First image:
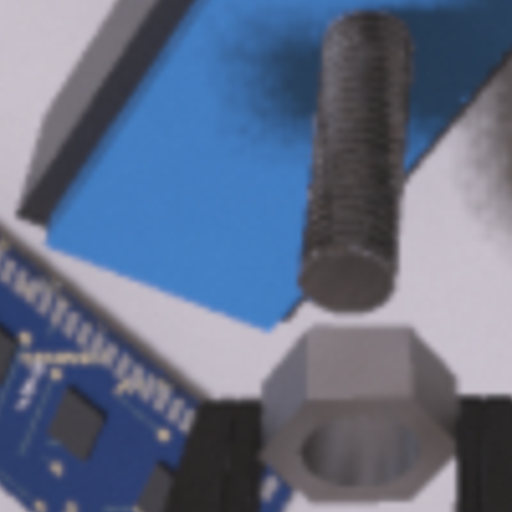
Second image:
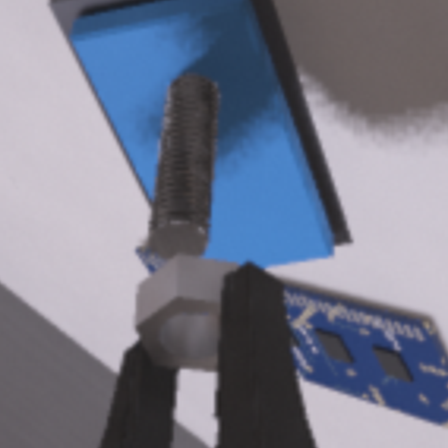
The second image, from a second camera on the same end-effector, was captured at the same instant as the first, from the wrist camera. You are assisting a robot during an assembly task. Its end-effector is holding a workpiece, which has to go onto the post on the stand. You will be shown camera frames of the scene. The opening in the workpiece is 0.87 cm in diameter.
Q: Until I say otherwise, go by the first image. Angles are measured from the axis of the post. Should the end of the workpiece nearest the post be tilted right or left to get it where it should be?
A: right
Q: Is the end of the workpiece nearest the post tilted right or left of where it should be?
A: left
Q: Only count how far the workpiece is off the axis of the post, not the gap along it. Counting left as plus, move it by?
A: 2 mm
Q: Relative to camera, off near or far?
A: Far
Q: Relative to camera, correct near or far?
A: Near
